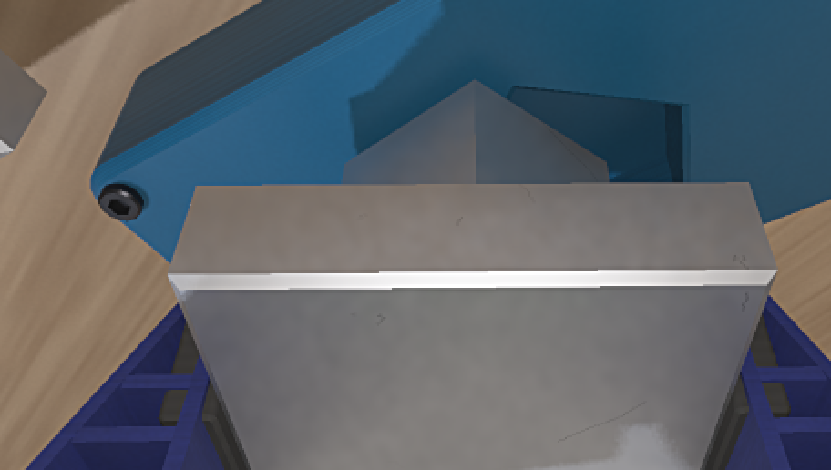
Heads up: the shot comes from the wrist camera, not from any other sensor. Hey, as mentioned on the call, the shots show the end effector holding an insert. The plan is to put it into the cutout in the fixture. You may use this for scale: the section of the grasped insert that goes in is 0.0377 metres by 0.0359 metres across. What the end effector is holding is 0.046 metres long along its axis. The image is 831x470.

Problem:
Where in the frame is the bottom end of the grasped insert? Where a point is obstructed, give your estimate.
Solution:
(476, 190)
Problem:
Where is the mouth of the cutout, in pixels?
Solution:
(577, 191)
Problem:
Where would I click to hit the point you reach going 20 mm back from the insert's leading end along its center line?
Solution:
(477, 286)
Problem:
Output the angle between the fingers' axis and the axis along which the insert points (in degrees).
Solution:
0
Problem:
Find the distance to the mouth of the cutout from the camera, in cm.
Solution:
13.3 cm
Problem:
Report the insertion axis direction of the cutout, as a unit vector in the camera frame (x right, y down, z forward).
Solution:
[-0.02, -0.76, 0.65]
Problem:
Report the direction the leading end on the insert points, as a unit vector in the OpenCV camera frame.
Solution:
[-0.02, -0.76, 0.65]
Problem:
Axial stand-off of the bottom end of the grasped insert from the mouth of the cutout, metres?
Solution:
0.0022 m
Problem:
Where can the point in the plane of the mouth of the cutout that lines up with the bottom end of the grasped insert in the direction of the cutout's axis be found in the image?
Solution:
(476, 181)
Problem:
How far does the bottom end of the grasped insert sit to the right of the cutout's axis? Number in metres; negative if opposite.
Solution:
-0.0153
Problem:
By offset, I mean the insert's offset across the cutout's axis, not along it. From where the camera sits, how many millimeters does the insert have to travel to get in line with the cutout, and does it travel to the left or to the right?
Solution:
15.3 mm, to the right
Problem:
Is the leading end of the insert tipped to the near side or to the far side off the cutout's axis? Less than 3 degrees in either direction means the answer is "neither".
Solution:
neither
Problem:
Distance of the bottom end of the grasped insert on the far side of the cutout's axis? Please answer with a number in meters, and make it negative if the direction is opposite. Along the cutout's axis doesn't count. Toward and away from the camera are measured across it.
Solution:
-0.0035
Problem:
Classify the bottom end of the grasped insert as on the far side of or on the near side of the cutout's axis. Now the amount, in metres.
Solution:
0.0035 m to the near side
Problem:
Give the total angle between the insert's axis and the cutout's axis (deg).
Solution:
0
